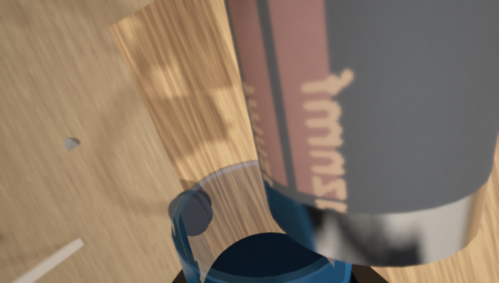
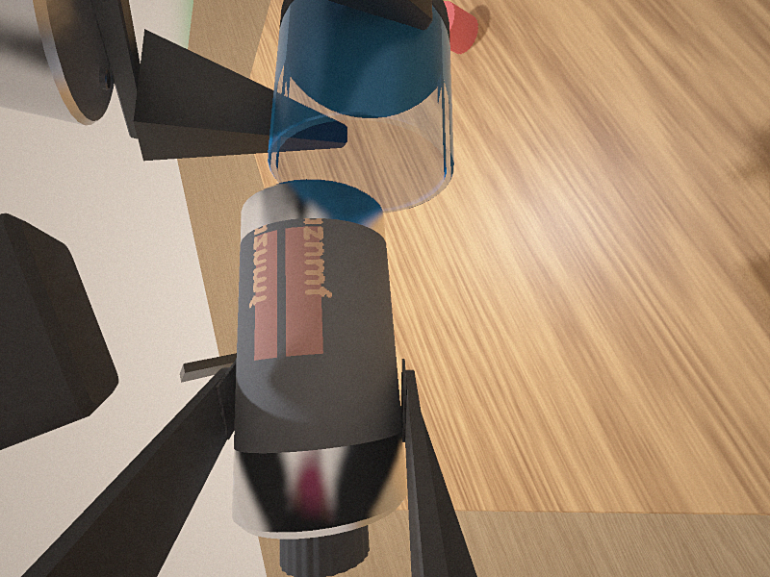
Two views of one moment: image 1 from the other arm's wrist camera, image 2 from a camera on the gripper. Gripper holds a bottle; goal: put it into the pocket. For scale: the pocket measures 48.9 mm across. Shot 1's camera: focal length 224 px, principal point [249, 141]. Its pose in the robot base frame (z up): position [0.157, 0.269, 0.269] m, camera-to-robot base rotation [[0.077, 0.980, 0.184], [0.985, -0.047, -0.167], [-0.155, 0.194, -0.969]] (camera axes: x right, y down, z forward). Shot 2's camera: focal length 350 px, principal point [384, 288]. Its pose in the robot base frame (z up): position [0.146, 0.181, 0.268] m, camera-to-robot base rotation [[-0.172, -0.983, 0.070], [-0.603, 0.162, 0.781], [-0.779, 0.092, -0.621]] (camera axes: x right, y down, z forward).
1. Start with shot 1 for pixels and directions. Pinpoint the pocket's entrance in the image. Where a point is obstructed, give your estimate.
[260, 200]
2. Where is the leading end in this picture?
[355, 194]
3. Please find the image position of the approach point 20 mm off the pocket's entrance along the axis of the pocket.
[253, 140]
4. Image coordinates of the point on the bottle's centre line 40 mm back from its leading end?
[347, 35]
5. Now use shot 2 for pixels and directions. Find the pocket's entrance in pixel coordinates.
[362, 176]
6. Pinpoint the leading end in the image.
[315, 214]
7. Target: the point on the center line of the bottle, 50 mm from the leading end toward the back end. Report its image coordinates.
[319, 360]
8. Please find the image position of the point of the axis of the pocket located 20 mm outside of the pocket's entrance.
[360, 240]
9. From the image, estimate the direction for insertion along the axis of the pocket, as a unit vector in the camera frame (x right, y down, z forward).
[0.01, -0.98, 0.21]
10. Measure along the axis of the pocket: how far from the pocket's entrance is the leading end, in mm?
3.4 mm
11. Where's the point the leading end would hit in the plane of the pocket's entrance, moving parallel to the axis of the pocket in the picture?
[315, 205]
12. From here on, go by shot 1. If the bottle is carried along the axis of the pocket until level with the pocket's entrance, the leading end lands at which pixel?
[354, 204]
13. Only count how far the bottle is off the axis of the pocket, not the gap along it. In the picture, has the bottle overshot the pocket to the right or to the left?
It has overshot to the right.
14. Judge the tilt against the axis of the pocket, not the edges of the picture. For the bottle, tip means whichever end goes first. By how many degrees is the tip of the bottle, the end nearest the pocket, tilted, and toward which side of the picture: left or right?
6.0° to the right
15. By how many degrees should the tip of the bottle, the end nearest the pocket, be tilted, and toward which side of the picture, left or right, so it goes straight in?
6.0° to the left
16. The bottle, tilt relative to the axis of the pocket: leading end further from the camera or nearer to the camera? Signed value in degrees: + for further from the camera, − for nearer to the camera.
-1.8
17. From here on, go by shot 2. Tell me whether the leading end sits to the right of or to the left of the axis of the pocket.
left
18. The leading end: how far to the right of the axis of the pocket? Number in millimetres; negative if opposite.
-14.3
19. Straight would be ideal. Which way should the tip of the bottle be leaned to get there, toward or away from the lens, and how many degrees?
Toward the lens, 4.0°
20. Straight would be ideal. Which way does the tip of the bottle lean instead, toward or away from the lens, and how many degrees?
Away from the lens, 4.0°
